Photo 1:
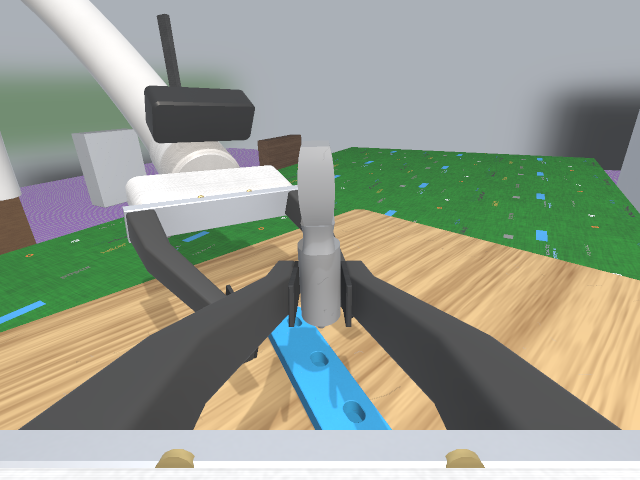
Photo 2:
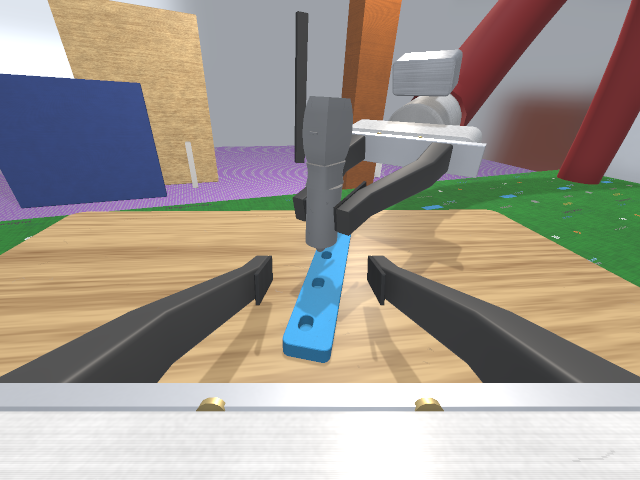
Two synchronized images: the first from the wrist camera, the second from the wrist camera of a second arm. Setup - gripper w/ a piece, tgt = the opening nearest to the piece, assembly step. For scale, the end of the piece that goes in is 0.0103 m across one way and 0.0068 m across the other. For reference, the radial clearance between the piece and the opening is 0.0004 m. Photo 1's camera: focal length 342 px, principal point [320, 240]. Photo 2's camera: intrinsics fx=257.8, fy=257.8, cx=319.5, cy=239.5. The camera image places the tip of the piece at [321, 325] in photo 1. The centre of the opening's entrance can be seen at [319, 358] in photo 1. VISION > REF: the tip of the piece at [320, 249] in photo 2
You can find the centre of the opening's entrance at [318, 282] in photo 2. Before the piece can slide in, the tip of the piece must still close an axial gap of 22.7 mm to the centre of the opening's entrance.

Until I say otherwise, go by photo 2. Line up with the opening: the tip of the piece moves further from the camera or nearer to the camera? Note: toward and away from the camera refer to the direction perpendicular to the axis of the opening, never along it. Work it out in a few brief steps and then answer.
Photo 2: bottom at [320, 249], opening at [318, 282]
Photo 1: bottom at [321, 325], opening at [319, 358]
Let g be the gap along the axis, d the offset away from photo 2's camera, and s the offset to the right in photo 2
s ≈ 0.3 mm
In photo 2 it looks 20.0 mm out along the axis: 0.79 g + 0.62 d = 20.0
In photo 1 it looks 14.8 mm out along the axis: 0.75 g - 0.57 d - 0.35 s = 14.8
Solving: g = 22.6 mm, d = 3.5 mm
Answer: Nearer
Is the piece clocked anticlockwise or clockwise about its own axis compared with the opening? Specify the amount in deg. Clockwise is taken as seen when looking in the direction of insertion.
Clockwise, 25°
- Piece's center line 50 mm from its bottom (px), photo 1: [318, 224]
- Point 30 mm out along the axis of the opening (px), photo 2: [320, 242]
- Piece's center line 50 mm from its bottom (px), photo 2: [326, 168]
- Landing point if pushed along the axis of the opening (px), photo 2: [318, 279]
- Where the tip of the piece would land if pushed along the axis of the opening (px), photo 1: [322, 362]
